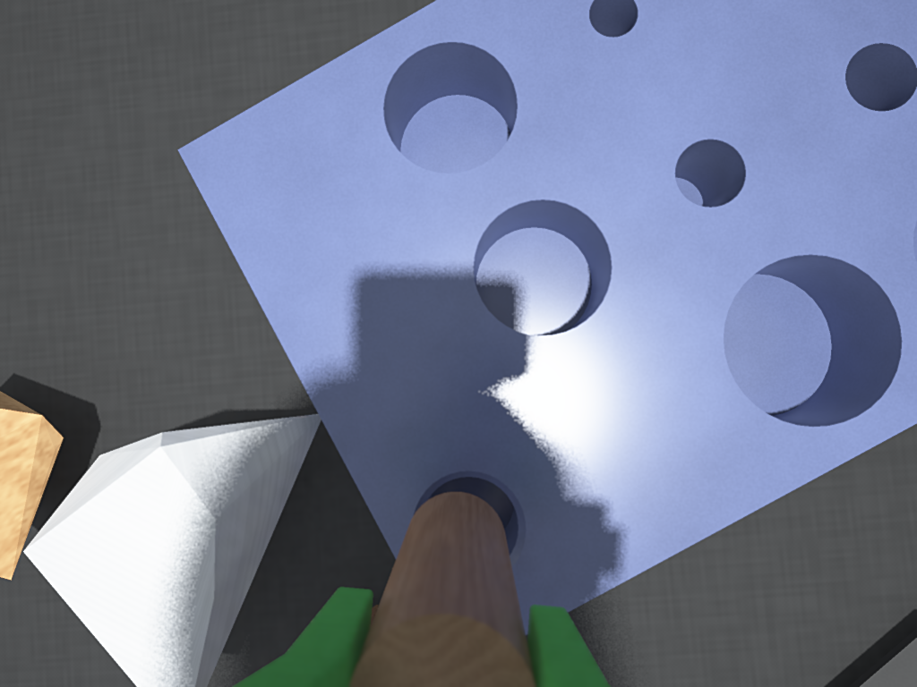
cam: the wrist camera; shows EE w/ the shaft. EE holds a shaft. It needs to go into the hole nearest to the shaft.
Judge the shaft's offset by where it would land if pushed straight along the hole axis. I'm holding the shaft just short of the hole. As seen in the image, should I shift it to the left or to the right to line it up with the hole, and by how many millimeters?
To the right, 2.8 mm

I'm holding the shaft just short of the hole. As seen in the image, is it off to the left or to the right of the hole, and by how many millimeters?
To the left, 2.8 mm

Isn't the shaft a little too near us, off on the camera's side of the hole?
No

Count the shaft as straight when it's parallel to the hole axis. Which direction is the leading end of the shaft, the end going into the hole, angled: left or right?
left
